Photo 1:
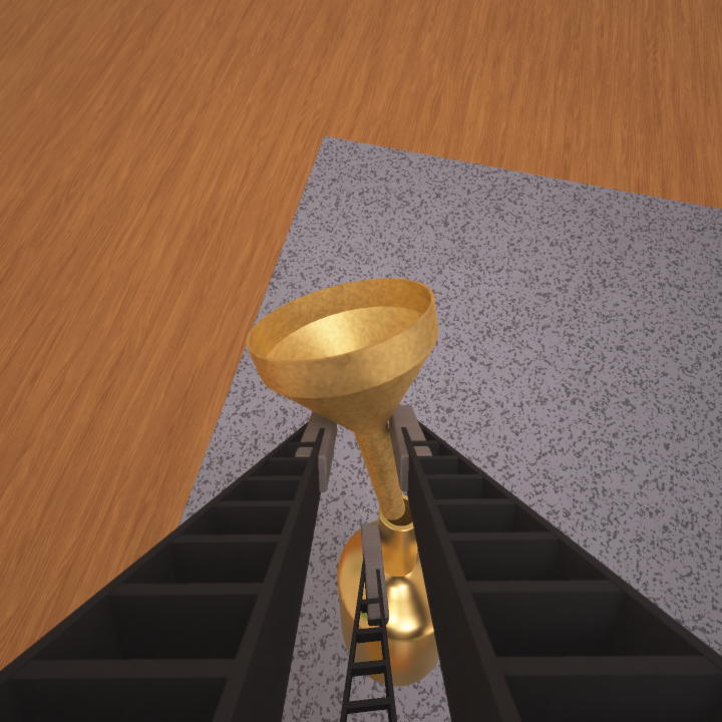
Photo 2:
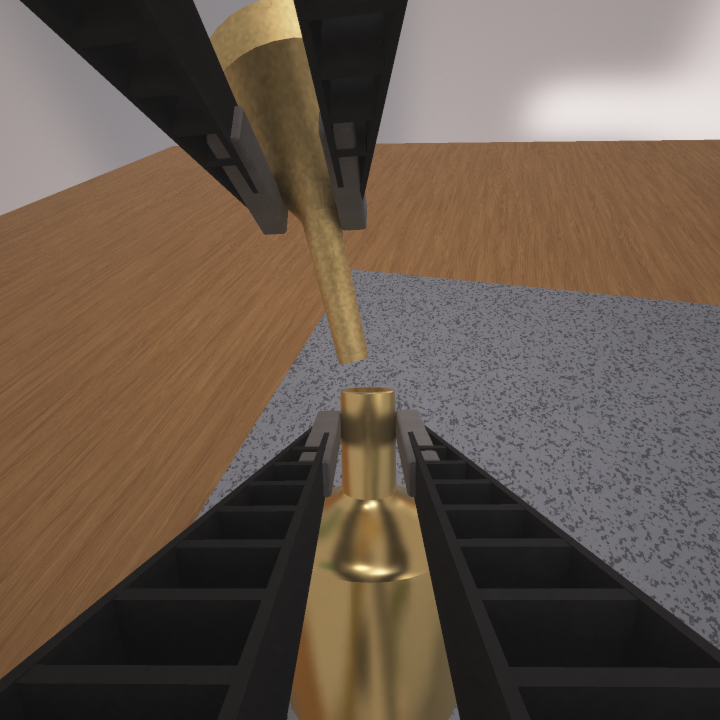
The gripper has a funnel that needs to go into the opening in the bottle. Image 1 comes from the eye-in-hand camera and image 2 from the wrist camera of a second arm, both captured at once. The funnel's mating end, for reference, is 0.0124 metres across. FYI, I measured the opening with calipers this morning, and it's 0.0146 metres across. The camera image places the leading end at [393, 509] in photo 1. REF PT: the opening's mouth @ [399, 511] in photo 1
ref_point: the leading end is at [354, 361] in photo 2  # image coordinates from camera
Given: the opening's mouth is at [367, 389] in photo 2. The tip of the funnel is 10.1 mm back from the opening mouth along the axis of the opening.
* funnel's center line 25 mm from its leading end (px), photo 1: [382, 468]
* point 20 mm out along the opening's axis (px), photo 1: [402, 479]
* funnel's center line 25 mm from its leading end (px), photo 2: [336, 286]
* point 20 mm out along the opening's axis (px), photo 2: [366, 332]
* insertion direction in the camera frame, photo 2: [0.02, 1.00, 0.02]
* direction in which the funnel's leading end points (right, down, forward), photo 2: [0.23, 0.97, 0.03]
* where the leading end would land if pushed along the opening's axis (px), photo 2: [354, 391]
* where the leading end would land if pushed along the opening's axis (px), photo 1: [392, 524]

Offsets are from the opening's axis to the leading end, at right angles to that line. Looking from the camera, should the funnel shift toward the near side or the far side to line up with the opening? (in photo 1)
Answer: Far side

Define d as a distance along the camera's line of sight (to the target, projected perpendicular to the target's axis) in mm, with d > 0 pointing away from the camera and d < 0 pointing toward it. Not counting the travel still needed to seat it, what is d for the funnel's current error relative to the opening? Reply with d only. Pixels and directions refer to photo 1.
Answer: -7.1

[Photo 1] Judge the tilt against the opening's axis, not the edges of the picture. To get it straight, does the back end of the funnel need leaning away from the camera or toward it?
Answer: Away from the camera

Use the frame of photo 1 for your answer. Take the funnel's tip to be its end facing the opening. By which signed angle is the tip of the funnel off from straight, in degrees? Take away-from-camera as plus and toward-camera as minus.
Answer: +3°

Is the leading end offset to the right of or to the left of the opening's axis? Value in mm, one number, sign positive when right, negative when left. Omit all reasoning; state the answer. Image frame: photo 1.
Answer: -2.8

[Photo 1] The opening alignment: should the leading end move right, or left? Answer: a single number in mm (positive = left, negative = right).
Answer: -2.8

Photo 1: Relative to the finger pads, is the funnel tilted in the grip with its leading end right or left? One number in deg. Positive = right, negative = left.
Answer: 12

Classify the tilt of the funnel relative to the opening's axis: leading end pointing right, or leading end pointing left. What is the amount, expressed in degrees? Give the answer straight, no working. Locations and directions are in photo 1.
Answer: 12° right

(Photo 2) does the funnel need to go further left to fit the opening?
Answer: no

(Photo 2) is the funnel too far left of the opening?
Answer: yes
